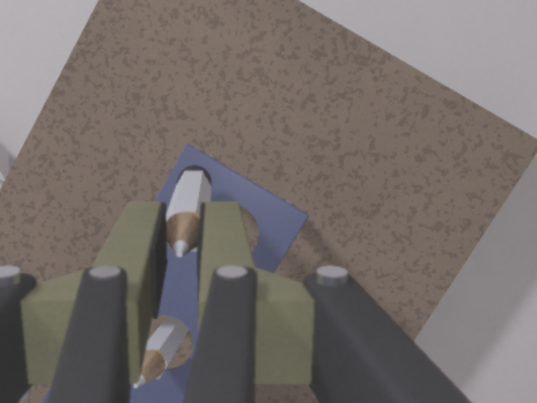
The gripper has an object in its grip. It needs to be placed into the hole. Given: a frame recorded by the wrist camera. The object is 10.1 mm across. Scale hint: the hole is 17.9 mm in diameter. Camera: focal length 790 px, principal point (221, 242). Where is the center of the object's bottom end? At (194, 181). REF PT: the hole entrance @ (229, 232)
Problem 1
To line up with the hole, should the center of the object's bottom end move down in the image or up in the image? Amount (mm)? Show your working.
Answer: Leading end at (194, 181), hole at (229, 232)
Gap along the axis ≈ 7.1 mm
Pushed straight in, it lands at (198, 180)
Its miss has a component of 52.4 px up in the image
Scale that way ≈ 3.27 px/mm
Offset = 52.4 / 3.27 = 16.0 mm
Answer: down, 16.0 mm
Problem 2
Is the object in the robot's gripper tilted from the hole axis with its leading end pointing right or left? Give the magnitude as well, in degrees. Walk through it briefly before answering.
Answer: Leading end at (194, 181)
50 mm back along its center line: (187, 215)
If it were straight, that would be at (163, 195)
The difference has a component of 23.5 px right
At about 4.23 px/mm, that's 23.5 / 4.23 = 5.6 mm
Its rear end leans asin(5.6 / 50) = 6° that way, so its leading end points left
Answer: left, 6°
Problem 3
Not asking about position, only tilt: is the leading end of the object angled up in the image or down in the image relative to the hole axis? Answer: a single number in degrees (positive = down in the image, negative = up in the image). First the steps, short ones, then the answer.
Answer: Leading end at (194, 181)
50 mm back along its center line: (187, 215)
If it were straight, that would be at (163, 195)
The difference has a component of 19.9 px down in the image
At about 4.27 px/mm, that's 19.9 / 4.27 = 4.7 mm
Its rear end leans asin(4.7 / 50) = 5° that way, so its leading end points up in the image
Answer: -5
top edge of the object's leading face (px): (194, 168)
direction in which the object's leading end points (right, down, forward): [0.00, -0.23, 0.97]
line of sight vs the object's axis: 9°
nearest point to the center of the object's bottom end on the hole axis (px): (227, 235)
